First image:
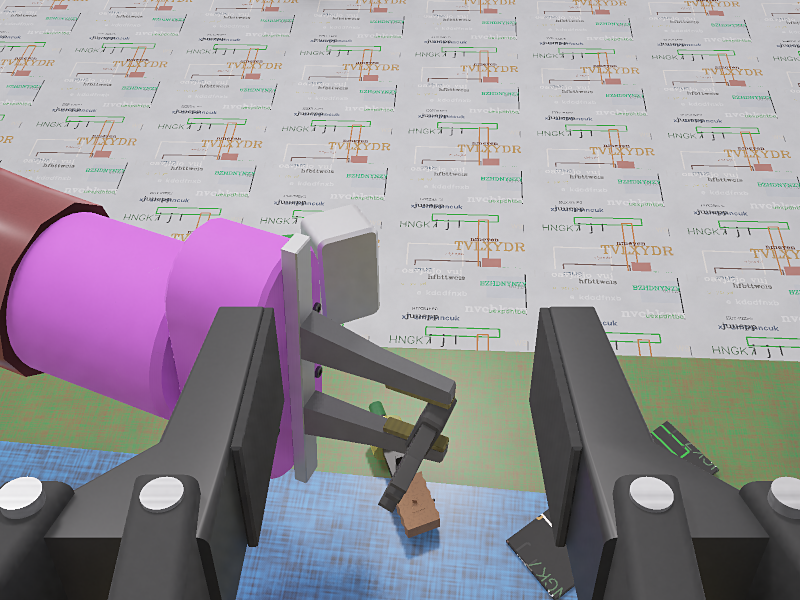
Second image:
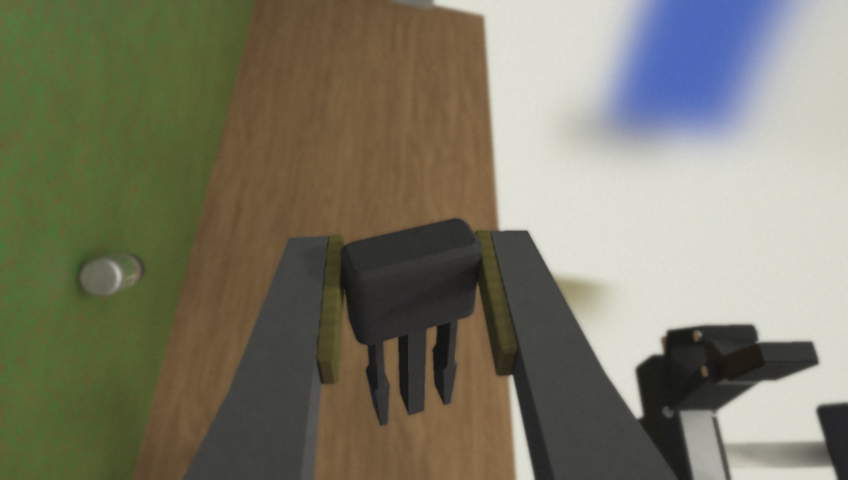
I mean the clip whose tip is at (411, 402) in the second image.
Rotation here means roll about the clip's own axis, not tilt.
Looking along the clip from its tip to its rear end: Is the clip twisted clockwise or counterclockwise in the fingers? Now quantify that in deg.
clockwise, 17 degrees
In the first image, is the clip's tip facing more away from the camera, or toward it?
toward
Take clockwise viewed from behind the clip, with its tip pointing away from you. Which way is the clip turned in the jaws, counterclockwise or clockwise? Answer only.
counterclockwise
